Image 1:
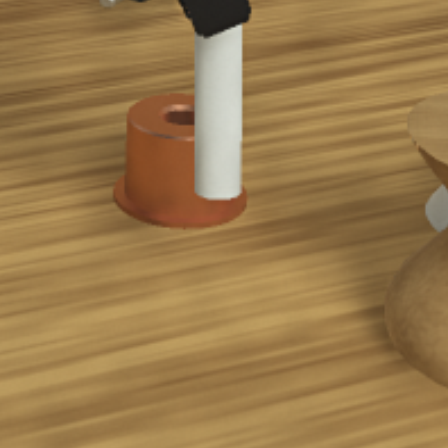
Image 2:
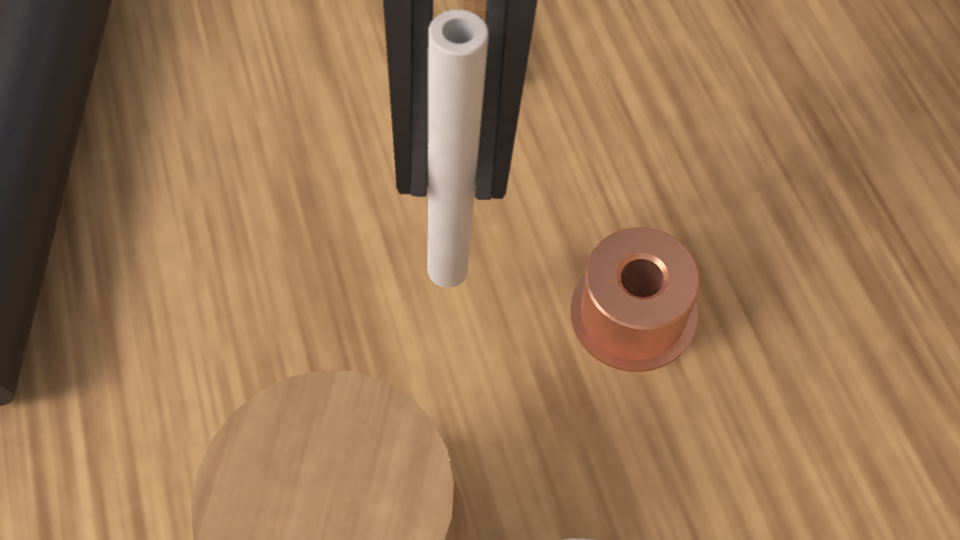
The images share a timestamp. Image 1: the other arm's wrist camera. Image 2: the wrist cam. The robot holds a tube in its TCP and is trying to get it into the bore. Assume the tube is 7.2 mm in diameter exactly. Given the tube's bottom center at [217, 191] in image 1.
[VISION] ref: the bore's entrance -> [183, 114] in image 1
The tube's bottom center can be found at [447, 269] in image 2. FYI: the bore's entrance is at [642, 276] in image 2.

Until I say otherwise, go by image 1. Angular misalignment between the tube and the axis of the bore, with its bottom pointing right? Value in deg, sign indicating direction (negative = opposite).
3
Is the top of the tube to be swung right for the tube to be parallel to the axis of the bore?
yes
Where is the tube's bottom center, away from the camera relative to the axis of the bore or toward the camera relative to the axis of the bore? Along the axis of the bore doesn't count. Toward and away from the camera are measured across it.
toward
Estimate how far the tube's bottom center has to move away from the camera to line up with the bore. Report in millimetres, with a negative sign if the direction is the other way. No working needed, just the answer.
34
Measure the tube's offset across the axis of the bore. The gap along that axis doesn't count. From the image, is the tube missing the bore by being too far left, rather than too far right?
No
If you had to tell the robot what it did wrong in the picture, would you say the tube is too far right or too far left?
I'd say it's too far right.
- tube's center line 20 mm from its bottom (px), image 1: [218, 67]
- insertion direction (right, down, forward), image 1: [-0.01, 0.94, 0.35]
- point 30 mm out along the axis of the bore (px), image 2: [665, 189]
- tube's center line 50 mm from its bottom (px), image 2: [455, 92]
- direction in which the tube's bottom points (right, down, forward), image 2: [-0.05, 0.47, 0.88]
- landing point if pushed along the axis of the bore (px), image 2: [448, 274]
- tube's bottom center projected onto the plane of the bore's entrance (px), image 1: [217, 203]
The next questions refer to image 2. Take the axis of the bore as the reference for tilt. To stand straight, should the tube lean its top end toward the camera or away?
toward
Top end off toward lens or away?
away
